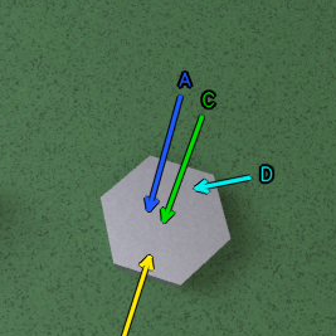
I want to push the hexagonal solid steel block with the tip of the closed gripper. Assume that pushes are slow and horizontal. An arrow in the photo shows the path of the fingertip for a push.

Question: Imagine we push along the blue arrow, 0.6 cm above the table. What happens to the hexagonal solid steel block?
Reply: It slides, and turns counterclockwise by about 20° (seen from above).
